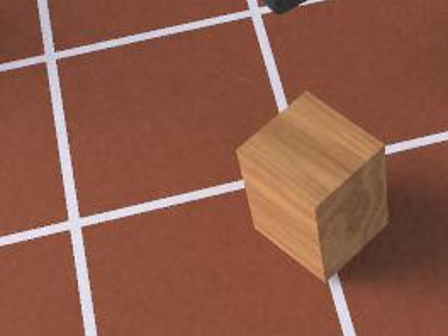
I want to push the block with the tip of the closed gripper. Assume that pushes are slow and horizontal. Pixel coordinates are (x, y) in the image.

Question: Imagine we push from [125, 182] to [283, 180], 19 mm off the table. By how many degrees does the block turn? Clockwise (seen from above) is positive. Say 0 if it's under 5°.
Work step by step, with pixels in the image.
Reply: In the image, it goes mostly right.
The center of mass is at [316, 188]. Projected to the push's height, it's at [314, 178].
The push's line passes through the center of mass.
Pushing right, through the center of mass, slides it with almost no turn.
Answer: 0
